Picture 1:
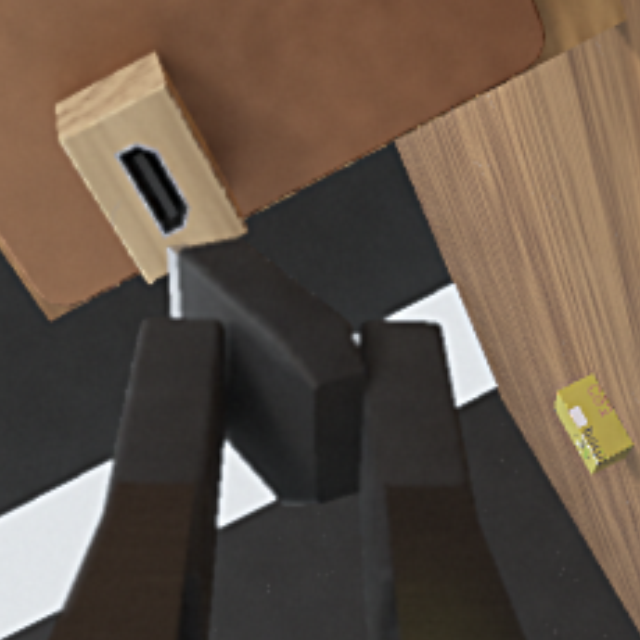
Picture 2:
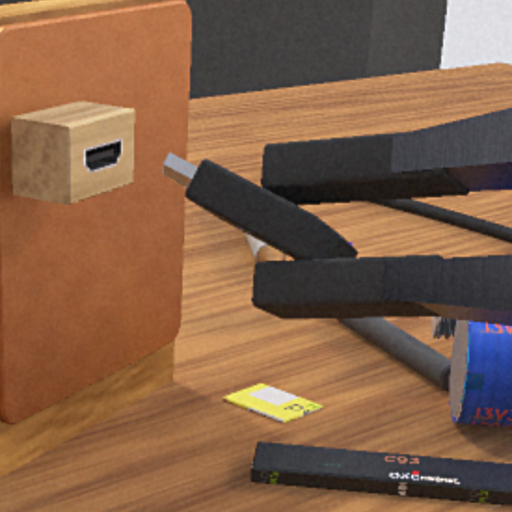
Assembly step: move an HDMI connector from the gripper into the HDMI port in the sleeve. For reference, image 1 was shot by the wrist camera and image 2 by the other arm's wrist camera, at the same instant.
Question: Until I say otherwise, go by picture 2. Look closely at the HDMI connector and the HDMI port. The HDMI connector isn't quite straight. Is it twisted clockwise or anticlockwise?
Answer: clockwise
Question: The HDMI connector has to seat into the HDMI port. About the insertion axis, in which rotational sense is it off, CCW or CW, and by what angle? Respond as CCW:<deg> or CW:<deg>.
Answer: CW:26
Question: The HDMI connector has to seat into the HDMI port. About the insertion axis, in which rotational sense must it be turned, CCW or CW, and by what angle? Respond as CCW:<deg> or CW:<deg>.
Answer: CCW:26
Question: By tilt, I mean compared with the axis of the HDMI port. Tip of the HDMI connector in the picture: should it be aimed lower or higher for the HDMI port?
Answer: lower
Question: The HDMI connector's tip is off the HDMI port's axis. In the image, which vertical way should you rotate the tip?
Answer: Down
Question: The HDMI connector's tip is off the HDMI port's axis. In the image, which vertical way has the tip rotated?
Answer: Up
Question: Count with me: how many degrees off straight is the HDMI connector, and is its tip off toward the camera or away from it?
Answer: 2 degrees, toward the camera.
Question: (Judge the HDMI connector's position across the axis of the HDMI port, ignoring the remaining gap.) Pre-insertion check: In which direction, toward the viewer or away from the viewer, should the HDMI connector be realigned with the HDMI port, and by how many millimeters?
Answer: Away from the viewer, 5.7 mm
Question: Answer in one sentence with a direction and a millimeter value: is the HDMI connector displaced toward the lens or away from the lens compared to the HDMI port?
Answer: It is displaced 5.7 mm toward the lens.
